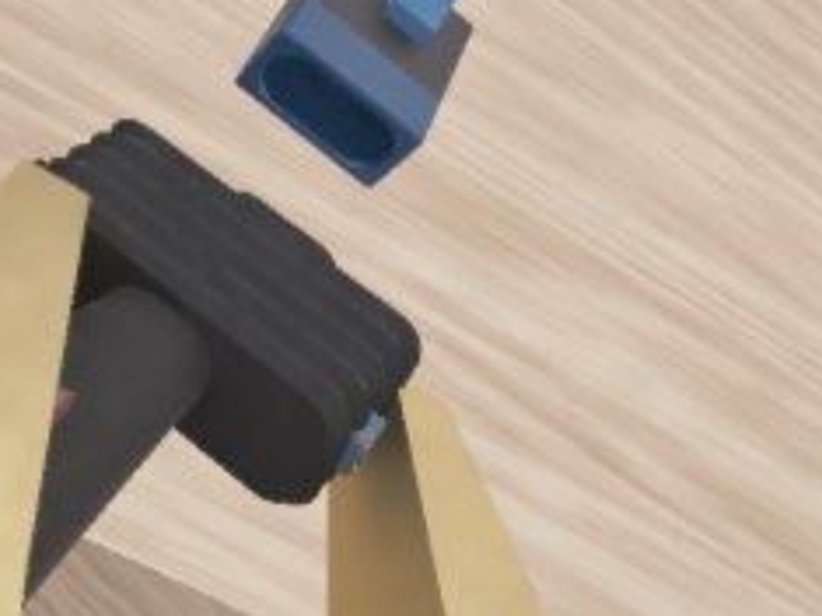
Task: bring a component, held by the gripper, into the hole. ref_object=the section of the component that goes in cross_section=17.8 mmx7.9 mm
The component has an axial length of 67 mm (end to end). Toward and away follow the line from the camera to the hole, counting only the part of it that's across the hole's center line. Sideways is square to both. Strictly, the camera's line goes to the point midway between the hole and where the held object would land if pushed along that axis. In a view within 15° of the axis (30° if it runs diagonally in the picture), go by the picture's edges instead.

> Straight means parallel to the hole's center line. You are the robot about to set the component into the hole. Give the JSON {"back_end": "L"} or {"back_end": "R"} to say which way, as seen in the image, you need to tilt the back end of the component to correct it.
{"back_end": "R"}

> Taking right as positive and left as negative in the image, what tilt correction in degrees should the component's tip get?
-15°

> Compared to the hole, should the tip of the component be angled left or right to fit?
Left.

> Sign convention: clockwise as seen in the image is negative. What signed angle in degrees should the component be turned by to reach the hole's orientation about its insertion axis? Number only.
-17

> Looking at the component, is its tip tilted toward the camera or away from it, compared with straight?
away

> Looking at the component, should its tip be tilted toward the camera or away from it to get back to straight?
toward

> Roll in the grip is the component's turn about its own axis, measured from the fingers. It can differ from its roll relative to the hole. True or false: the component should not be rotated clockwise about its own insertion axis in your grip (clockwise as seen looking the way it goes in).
False

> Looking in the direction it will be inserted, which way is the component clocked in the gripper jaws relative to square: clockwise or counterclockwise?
Counterclockwise

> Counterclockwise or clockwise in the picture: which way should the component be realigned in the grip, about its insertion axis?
clockwise

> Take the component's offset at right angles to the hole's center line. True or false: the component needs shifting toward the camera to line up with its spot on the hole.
True

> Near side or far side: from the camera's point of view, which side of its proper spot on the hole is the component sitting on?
Far side

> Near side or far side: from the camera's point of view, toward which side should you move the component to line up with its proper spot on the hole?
Near side
